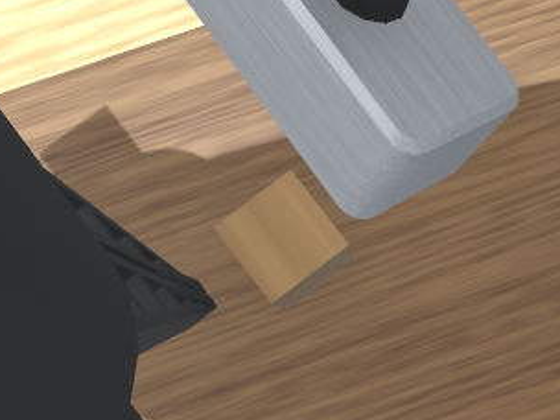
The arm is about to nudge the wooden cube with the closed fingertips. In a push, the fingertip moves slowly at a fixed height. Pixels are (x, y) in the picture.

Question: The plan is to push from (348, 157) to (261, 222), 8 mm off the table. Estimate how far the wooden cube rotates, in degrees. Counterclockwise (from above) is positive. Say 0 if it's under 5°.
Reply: 33
